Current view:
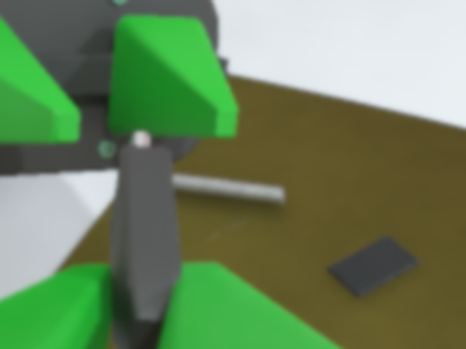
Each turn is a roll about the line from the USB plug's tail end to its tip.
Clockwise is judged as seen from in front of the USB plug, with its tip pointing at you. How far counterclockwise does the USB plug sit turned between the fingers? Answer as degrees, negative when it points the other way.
13
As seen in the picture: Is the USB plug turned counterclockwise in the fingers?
No
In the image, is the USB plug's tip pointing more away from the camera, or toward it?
Away
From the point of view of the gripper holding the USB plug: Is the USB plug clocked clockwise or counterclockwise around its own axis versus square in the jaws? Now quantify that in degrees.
Clockwise, 13°
